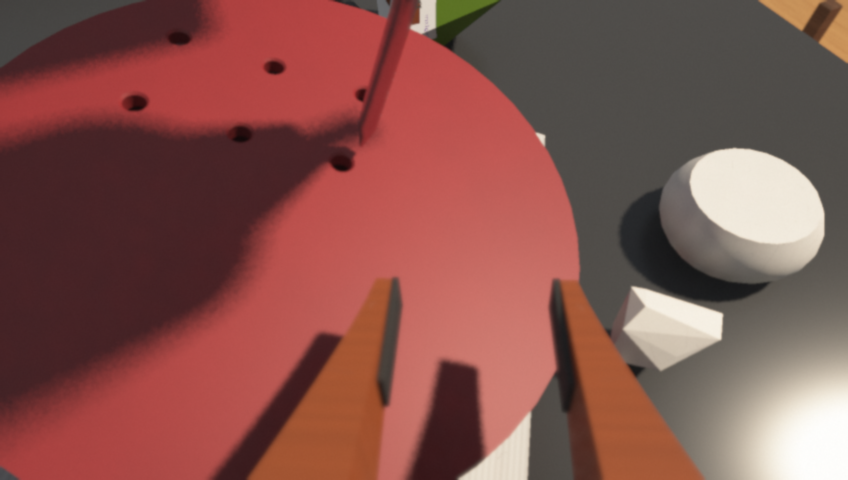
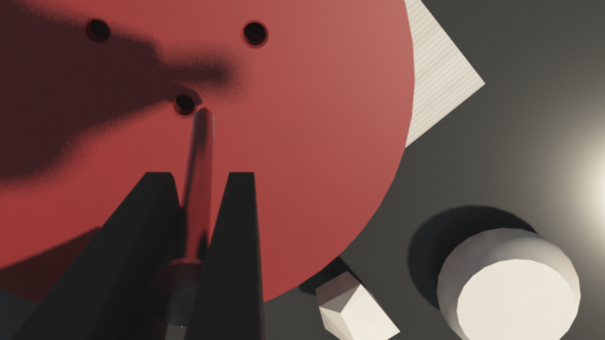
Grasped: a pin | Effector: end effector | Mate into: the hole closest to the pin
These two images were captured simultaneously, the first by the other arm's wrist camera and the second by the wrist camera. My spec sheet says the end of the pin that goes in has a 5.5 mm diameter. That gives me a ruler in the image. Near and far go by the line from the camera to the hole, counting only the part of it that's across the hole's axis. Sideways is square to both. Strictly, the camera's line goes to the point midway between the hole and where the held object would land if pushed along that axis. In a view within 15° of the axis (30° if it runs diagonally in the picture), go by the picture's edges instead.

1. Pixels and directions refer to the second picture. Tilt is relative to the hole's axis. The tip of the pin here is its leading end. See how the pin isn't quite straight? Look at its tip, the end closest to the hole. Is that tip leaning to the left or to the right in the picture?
Left
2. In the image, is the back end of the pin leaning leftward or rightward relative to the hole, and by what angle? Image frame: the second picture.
Rightward, 4°
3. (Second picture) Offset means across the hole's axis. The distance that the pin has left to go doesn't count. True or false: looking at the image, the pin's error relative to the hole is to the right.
True
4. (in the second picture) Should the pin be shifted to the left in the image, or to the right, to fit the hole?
It should be shifted to the left.
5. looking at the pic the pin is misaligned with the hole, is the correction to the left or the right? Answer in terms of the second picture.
to the left
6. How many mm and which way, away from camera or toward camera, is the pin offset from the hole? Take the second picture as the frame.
3.3 mm toward the camera.
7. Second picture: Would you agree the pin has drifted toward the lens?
Yes
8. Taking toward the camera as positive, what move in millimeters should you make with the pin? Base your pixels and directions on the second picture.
-3.3 mm
